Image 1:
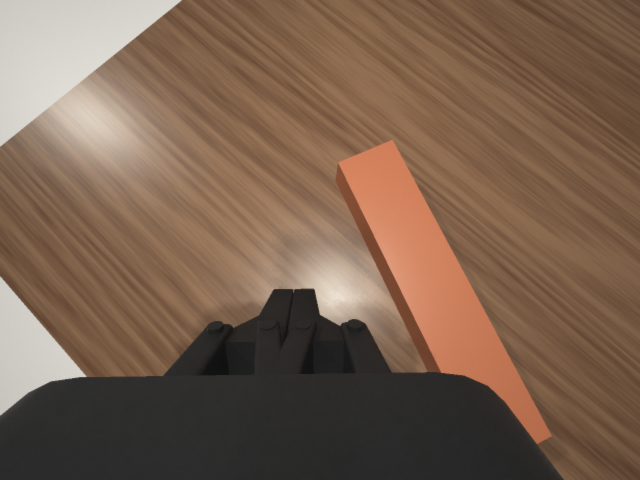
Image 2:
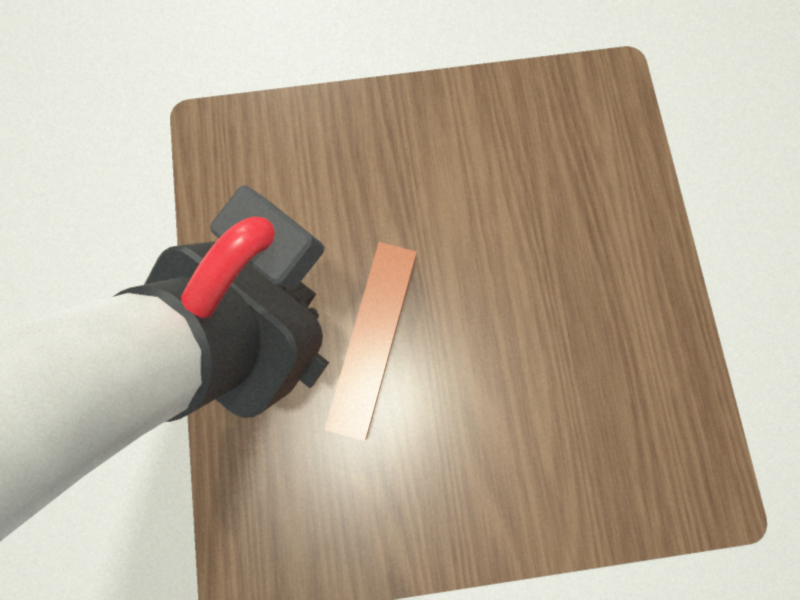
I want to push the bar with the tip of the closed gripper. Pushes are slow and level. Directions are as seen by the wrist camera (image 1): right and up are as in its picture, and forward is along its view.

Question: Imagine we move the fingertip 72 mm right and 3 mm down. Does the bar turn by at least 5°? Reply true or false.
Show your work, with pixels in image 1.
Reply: The push goes from (294, 314) to (473, 322).
In image 1, it goes mostly right.
The center of mass is at (426, 287).
The push's line passes below the center of mass.
Pushing right, below the center of mass, turns it counterclockwise.
Answer: true

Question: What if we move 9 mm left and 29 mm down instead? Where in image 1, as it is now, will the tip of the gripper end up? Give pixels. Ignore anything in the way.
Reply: (272, 387)
